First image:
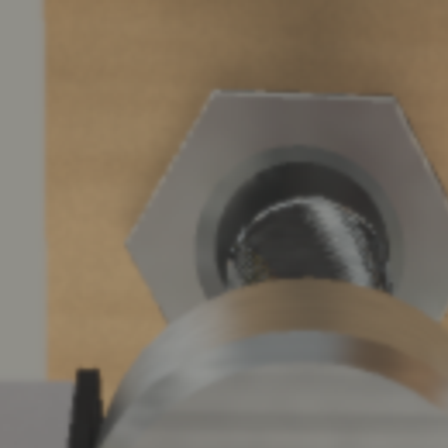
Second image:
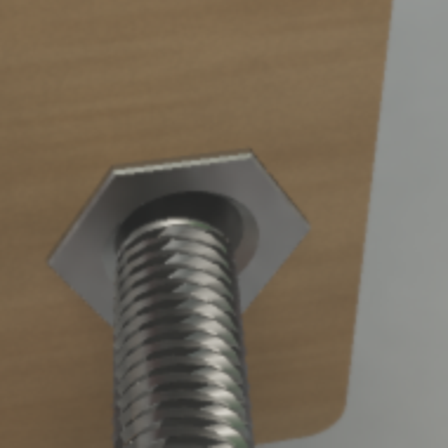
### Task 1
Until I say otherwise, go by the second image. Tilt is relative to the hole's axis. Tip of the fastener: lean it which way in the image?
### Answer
Left

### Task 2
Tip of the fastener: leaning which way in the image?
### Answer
Right

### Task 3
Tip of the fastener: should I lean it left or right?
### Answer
Left.

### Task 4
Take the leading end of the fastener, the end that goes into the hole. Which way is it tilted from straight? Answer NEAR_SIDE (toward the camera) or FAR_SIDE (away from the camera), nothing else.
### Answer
FAR_SIDE

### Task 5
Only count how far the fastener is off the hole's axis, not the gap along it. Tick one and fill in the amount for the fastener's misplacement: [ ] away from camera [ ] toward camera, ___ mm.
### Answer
Toward camera, 1.9 mm

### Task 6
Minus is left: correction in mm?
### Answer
1.2 mm

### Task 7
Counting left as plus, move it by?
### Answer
-1.2 mm

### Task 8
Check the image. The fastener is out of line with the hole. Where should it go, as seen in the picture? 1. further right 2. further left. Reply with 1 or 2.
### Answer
1
